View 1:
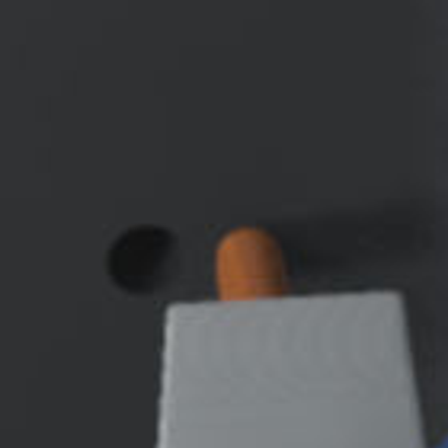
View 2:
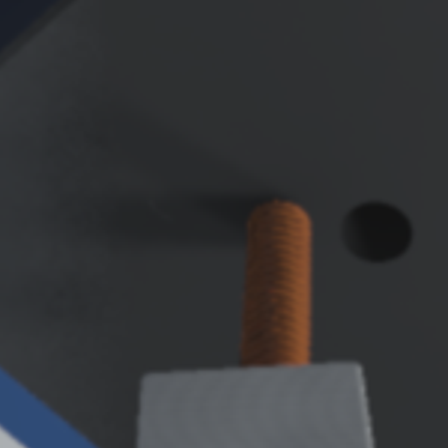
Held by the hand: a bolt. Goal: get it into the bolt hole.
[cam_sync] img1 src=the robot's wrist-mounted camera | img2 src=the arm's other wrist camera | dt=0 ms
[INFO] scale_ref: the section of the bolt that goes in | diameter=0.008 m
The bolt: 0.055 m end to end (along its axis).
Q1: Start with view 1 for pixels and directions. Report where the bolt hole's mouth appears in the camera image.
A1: (145, 260)
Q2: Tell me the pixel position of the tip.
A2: (248, 256)
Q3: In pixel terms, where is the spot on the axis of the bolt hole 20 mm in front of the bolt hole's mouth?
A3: (163, 351)
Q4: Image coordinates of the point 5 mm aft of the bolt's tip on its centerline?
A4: (251, 275)
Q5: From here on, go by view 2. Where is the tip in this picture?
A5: (278, 224)
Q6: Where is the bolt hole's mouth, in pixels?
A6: (376, 232)
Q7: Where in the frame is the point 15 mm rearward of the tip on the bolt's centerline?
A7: (276, 304)
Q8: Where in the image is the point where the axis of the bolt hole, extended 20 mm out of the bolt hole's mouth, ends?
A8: (367, 332)
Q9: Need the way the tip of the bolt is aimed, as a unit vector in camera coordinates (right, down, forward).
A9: [-0.01, -0.49, 0.87]
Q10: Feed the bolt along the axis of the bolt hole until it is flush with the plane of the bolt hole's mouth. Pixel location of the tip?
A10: (279, 222)
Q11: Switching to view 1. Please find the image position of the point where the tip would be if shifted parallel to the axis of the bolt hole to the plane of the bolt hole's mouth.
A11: (248, 254)
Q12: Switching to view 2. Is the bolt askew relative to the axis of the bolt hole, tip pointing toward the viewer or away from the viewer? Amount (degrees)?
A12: 3.6 deg toward
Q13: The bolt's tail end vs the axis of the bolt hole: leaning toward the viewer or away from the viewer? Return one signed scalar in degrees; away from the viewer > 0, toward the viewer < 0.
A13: 3.6
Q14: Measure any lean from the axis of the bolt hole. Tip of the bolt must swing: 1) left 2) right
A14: 2
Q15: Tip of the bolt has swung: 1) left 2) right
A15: 1
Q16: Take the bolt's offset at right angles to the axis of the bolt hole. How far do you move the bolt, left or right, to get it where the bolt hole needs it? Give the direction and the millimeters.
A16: 12.3 mm right
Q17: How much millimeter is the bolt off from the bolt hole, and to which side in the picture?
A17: 12.3 mm to the left
